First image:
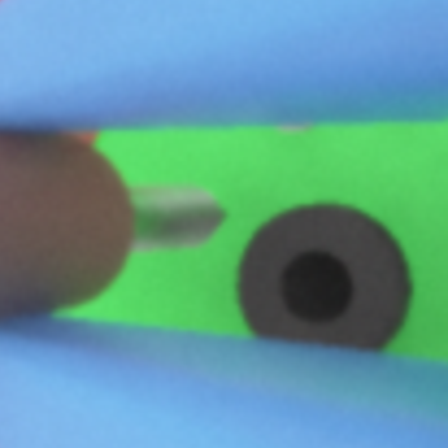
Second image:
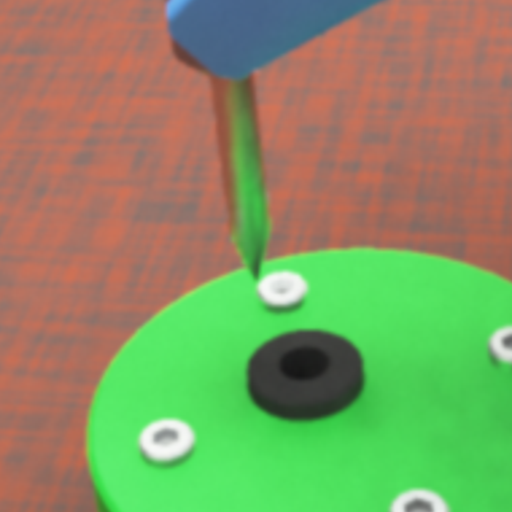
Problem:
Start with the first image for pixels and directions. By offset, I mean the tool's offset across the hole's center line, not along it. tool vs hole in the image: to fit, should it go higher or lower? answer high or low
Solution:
low

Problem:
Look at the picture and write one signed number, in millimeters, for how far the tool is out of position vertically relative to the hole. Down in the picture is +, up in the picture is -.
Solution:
-5.8 mm

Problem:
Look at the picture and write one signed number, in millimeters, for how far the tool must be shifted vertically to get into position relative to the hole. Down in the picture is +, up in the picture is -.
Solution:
+5.8 mm

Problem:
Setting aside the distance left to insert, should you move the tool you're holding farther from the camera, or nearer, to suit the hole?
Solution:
Nearer

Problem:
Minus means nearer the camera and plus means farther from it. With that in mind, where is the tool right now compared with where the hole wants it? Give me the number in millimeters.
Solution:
+3.7 mm
